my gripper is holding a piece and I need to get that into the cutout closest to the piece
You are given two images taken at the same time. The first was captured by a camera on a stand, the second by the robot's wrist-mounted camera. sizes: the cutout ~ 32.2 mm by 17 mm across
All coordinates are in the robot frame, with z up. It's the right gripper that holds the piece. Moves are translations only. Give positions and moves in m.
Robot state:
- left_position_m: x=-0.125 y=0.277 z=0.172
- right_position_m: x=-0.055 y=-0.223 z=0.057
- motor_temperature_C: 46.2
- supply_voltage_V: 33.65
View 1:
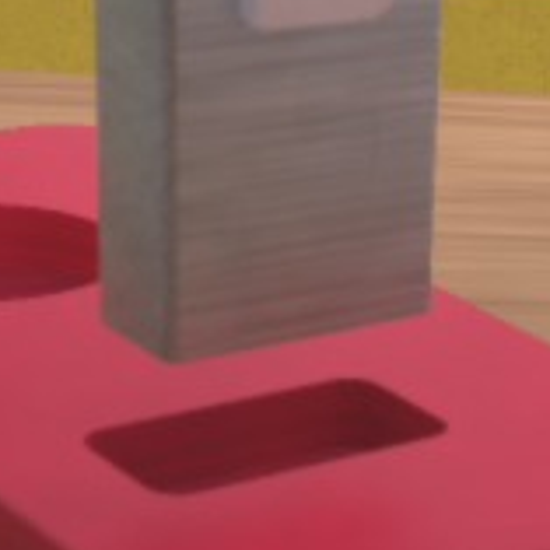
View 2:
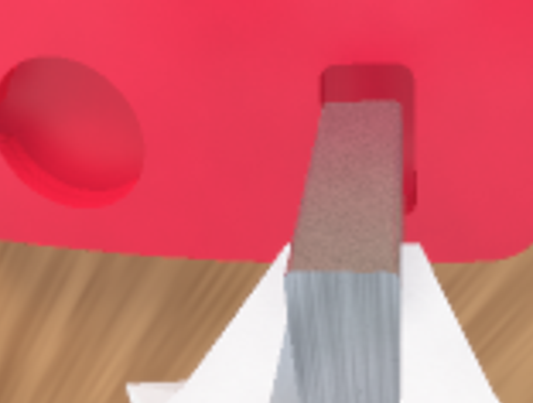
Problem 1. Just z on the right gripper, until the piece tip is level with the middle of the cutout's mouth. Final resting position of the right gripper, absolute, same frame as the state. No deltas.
x=-0.055 y=-0.223 z=0.045
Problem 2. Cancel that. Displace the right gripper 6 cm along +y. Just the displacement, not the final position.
x=0.000 y=0.060 z=0.000
